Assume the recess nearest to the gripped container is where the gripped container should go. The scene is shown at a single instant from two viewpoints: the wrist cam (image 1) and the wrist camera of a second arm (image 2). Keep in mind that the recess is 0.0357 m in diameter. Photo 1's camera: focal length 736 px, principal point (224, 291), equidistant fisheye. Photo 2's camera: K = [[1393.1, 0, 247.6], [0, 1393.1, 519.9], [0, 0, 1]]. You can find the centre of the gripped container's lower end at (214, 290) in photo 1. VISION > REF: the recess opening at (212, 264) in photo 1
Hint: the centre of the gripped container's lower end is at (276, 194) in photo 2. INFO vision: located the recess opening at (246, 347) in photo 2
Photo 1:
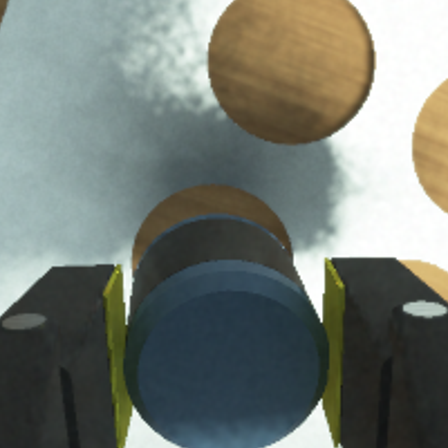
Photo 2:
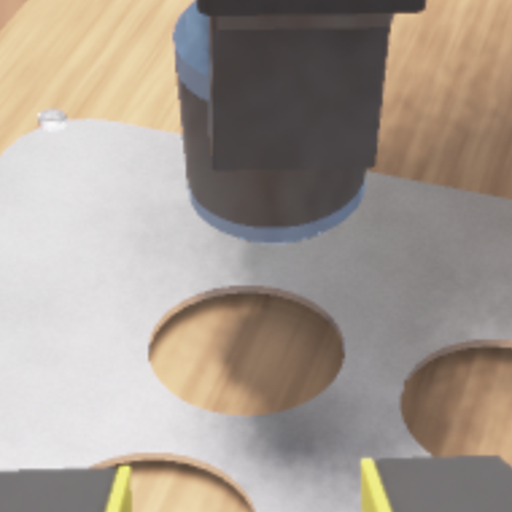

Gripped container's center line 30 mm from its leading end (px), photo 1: (228, 369)
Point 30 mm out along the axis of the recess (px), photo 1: (214, 312)
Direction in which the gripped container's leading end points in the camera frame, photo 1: [-0.07, -0.36, 0.93]
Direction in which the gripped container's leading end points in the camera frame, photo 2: [0.05, 0.63, 0.77]
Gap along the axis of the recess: 32.7 mm
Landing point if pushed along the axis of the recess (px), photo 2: (274, 346)
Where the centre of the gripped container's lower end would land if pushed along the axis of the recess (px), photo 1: (212, 241)
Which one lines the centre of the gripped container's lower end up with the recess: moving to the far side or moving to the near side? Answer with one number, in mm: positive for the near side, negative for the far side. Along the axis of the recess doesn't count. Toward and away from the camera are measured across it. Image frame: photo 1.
-5.1
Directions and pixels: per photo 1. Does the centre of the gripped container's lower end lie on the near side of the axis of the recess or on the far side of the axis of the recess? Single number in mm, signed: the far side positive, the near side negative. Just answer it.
-5.1
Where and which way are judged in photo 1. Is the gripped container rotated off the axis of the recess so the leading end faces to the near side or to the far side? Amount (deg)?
Near side, 3 deg
